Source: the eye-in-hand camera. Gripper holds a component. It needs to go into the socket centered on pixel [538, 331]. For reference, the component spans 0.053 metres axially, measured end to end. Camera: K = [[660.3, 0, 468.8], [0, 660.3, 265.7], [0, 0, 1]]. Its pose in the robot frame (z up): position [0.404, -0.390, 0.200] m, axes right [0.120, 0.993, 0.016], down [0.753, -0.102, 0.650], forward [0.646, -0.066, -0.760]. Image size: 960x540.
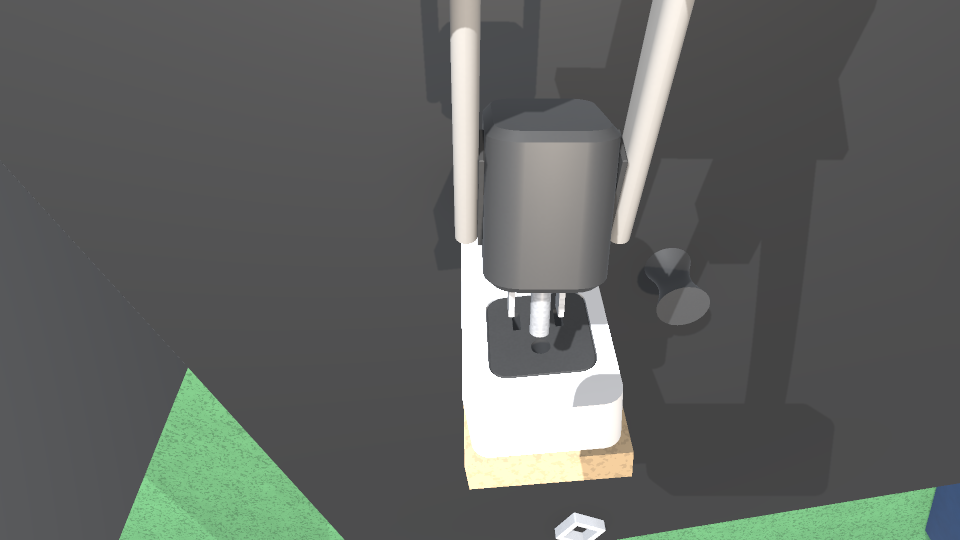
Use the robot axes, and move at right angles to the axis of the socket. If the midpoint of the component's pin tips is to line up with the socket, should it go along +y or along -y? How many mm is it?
+y, 1.0 mm

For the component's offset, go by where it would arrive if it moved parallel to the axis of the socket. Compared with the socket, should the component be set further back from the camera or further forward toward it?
Further back

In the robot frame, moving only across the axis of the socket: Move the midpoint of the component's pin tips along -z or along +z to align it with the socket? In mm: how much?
-z, 18.1 mm

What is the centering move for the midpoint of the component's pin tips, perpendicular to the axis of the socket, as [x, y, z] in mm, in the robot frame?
[0.0, 1.0, -18.1]

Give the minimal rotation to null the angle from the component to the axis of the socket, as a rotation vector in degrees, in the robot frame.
[0, 16, 7]

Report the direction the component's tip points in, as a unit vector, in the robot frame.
[0.96, -0.12, 0.27]

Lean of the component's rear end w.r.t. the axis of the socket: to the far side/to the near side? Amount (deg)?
far side, 16°

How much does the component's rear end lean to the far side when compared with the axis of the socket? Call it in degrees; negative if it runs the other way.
+16
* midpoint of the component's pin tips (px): (536, 321)
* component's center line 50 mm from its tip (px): (546, 125)
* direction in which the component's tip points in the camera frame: [0.00, 0.91, 0.42]

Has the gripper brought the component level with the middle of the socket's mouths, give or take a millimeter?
no
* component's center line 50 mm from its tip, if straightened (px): (523, 151)
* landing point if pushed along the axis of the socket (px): (541, 379)
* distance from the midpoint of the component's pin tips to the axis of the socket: 18.1 mm
